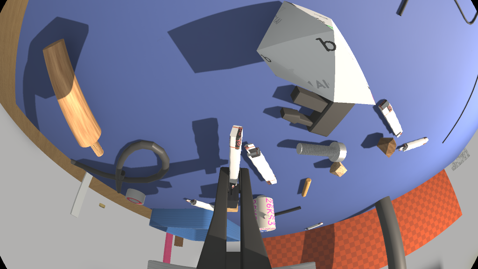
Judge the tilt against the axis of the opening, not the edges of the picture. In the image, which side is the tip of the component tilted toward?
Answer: Right
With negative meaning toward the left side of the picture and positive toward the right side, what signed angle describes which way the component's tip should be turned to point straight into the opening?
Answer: -3.3°
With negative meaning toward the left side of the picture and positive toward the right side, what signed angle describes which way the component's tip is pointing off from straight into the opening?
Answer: +3.3°
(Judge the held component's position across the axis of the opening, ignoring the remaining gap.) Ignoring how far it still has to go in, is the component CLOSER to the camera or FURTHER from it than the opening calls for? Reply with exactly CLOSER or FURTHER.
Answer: CLOSER
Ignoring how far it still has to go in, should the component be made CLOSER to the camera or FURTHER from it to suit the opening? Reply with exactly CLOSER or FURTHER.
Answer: FURTHER
